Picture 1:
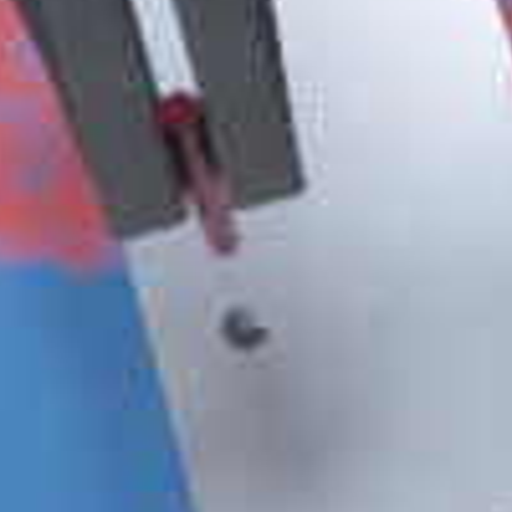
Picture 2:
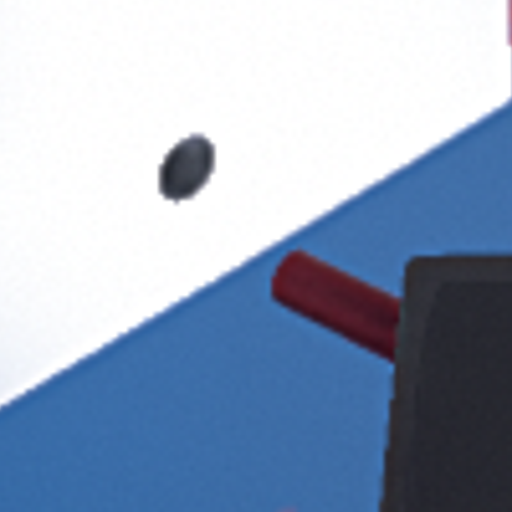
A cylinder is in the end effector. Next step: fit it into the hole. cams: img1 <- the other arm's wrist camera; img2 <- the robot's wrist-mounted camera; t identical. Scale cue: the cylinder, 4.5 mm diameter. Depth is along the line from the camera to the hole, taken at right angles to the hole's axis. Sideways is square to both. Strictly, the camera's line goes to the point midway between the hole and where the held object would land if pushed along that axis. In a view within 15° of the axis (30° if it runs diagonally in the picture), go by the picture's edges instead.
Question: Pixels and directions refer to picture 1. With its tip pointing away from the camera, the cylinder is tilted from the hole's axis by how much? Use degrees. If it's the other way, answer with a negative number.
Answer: 8
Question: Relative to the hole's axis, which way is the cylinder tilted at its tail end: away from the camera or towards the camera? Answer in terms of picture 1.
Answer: towards
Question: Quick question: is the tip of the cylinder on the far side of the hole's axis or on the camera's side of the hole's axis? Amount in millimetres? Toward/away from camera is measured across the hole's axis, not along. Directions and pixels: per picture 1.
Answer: 3.2 mm to the far side
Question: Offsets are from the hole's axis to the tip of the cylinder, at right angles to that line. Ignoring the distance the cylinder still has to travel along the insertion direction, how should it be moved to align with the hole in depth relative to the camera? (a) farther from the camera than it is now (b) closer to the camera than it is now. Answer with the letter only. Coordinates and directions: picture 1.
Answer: b
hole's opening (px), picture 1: (246, 327)
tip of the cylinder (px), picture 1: (223, 240)
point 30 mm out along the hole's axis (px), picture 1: (207, 213)
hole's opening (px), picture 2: (186, 168)
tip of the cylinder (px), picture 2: (290, 277)
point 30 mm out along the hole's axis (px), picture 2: (438, 342)
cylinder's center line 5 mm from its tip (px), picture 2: (341, 302)
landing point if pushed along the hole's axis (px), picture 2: (154, 180)
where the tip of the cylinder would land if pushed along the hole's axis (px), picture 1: (244, 304)
